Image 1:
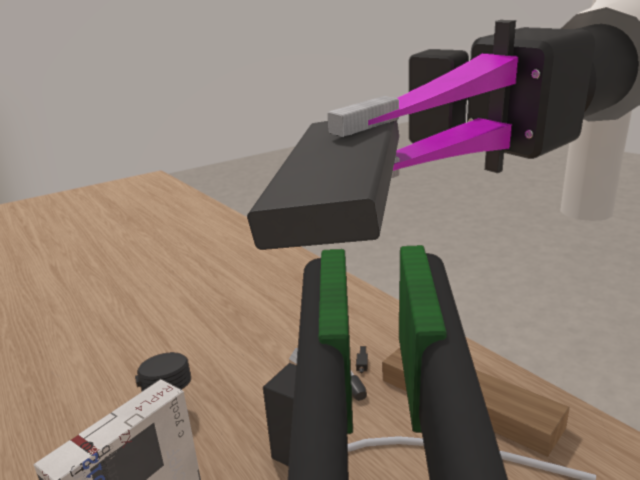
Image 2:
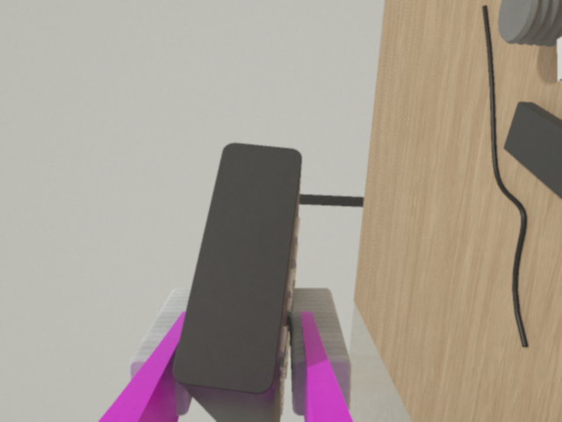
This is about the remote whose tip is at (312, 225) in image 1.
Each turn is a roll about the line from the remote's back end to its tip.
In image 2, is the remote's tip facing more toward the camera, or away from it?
away
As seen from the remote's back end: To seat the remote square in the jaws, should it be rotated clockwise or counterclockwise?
counterclockwise
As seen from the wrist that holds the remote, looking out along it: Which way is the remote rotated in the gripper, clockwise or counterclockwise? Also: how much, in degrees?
clockwise, 7 degrees
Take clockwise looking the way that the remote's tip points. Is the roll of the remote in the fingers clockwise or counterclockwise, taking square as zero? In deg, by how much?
clockwise, 7 degrees
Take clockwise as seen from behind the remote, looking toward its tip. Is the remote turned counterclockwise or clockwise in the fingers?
clockwise
